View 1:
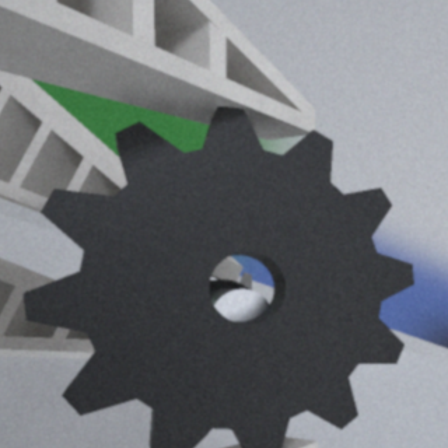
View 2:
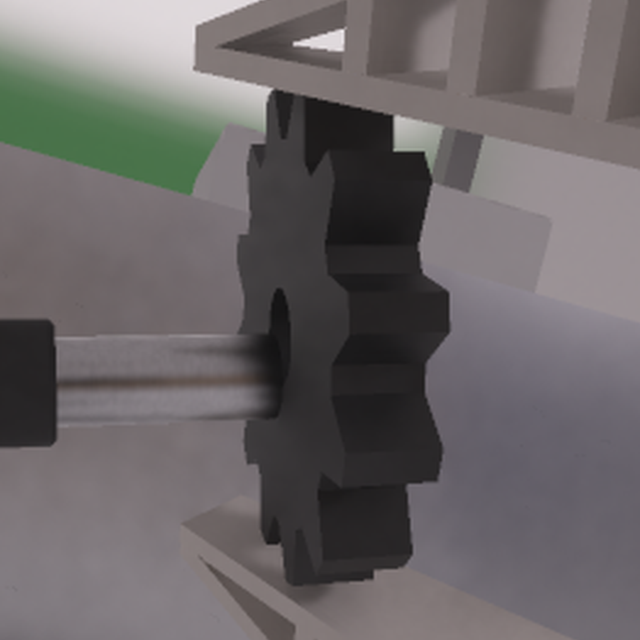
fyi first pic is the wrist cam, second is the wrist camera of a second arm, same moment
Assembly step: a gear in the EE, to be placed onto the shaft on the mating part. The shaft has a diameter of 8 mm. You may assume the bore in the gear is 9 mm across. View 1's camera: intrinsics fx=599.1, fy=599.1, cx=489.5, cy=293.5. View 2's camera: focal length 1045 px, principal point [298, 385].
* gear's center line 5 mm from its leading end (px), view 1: [245, 288]
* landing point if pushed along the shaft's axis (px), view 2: [276, 336]
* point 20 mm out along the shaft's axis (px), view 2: [473, 371]
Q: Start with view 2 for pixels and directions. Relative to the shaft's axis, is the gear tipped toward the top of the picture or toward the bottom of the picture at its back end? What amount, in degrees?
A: 0°
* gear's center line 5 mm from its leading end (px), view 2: [332, 335]
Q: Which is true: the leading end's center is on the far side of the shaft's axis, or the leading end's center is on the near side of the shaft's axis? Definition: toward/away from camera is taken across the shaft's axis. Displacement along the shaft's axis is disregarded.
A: near side
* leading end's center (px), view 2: [279, 336]
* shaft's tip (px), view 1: [242, 318]
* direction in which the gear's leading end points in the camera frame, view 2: [-0.97, 0.03, -0.23]
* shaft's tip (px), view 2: [273, 376]
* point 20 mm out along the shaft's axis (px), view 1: [272, 326]
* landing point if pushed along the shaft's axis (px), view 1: [239, 288]
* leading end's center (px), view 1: [239, 288]
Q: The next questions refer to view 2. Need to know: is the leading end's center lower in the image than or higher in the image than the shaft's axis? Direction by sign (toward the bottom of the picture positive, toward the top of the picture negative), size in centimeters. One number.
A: -0.36
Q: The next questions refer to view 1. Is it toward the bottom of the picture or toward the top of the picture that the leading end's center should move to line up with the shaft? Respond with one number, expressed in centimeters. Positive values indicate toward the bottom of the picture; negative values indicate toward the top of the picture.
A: +0.41
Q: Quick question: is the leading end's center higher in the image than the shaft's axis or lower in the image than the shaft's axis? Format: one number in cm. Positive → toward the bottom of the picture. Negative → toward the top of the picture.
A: -0.41
